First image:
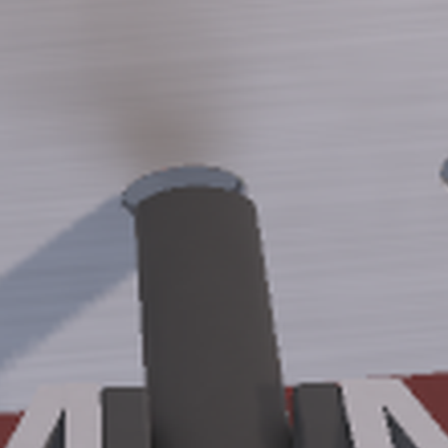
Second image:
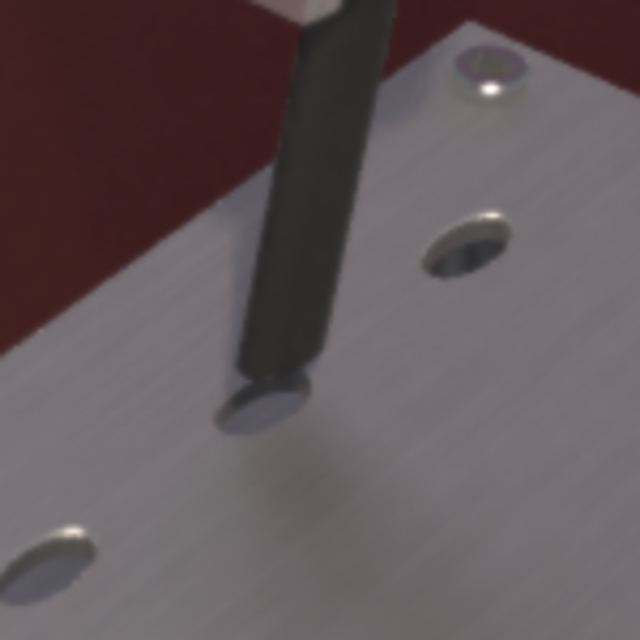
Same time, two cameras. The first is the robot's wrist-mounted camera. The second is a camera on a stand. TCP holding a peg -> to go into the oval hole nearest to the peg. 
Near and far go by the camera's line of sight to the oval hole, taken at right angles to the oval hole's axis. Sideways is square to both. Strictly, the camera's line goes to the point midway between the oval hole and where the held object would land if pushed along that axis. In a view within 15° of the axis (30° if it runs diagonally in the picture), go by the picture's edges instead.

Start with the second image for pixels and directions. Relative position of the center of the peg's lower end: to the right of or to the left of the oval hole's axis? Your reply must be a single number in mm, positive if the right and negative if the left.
0.7

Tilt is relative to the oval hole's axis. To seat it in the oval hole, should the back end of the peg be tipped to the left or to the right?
left

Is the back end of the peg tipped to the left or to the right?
right

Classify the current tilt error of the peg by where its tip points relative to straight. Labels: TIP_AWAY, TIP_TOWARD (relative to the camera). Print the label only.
TIP_TOWARD

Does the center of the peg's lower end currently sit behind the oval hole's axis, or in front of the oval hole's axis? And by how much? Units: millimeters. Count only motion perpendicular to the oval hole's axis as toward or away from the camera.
in front, 0.5 mm

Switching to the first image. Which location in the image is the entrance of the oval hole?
[183, 196]

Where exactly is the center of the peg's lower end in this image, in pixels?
[195, 210]

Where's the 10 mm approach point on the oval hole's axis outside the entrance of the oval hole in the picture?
[216, 271]

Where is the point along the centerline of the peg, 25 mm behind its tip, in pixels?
[218, 422]

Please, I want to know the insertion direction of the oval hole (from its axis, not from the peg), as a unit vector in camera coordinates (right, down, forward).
[-0.14, -0.43, 0.89]

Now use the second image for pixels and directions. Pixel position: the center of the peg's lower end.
[280, 357]

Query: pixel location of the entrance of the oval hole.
[264, 400]

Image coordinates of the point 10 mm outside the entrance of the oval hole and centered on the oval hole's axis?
[276, 261]

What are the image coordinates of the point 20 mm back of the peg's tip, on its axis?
[342, 49]

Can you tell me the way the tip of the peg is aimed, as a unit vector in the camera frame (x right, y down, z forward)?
[-0.08, 0.80, 0.60]

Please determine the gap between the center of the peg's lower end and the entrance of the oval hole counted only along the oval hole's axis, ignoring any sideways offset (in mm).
3.6 mm

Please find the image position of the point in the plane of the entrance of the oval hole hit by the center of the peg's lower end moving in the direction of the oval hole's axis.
[275, 405]

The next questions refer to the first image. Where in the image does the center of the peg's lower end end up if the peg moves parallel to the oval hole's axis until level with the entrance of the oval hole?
[183, 184]
